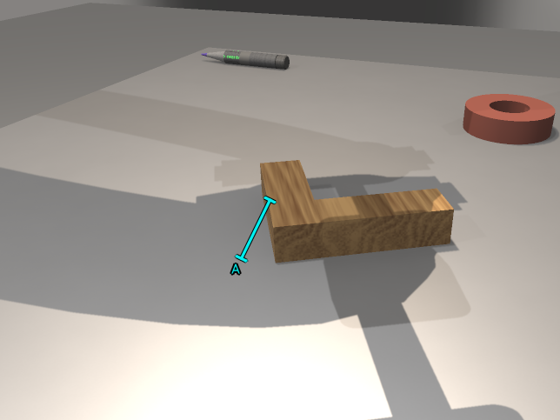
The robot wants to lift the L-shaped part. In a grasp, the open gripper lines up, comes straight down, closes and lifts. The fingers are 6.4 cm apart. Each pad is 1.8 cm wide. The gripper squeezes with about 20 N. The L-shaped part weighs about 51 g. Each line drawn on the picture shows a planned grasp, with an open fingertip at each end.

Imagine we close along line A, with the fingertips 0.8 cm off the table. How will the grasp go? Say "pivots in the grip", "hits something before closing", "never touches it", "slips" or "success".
hits something before closing
